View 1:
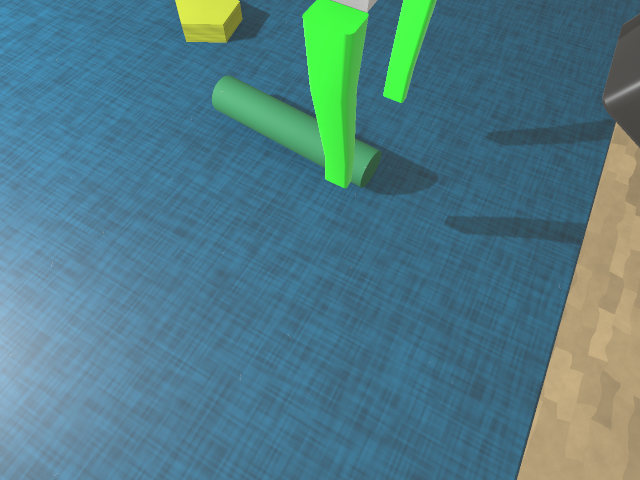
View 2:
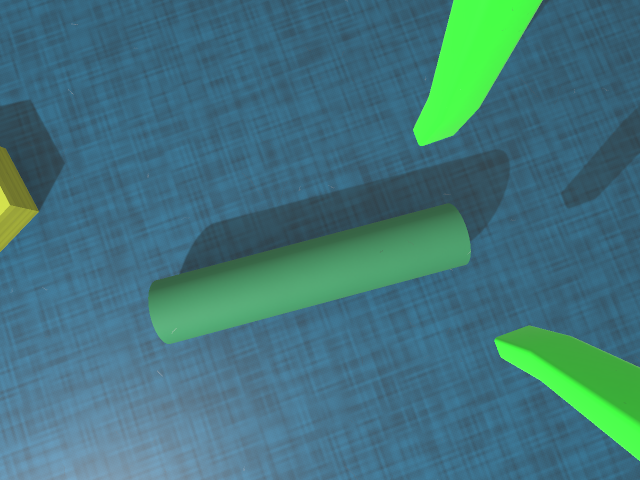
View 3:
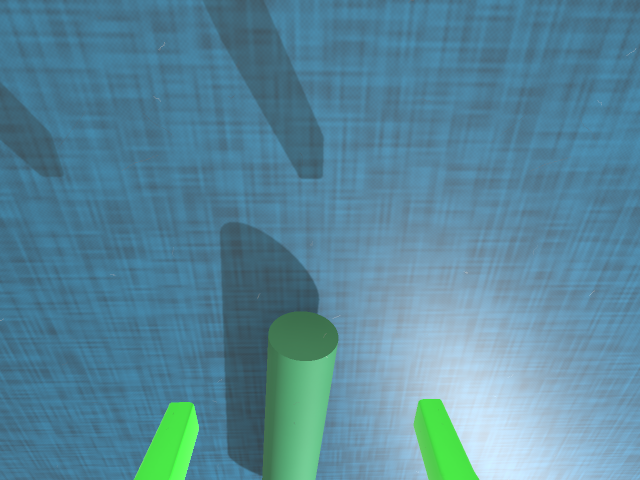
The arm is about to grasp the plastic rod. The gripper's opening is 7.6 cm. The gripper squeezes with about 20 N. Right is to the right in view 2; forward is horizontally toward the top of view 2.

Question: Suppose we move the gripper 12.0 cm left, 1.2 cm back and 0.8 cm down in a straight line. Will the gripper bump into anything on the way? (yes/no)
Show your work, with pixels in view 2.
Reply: Path of the gripper's tip: (474, 233) to (161, 265)
Height above the table: 4.9 cm to 4.0 cm
Nothing is in the way.
Answer: no
